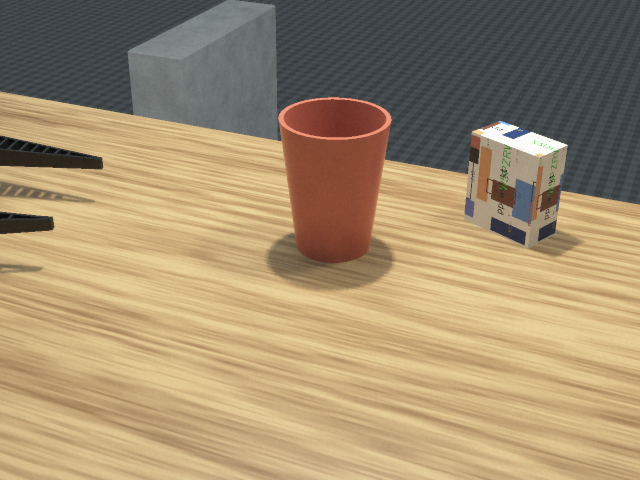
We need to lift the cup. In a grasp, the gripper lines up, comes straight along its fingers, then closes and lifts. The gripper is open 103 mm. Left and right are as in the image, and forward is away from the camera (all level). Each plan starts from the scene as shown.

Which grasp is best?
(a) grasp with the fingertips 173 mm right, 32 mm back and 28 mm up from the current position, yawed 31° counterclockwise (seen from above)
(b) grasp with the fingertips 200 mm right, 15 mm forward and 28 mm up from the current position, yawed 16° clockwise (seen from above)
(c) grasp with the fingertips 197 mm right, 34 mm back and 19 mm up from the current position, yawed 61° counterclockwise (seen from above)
(c)
